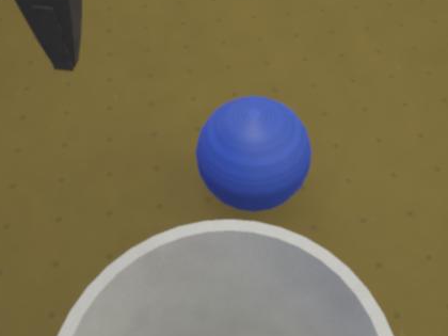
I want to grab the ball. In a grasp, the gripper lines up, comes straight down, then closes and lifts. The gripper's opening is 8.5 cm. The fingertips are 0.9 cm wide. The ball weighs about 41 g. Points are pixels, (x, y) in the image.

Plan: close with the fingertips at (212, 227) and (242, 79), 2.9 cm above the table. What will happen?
It's held firmly, and lifts cleanly.
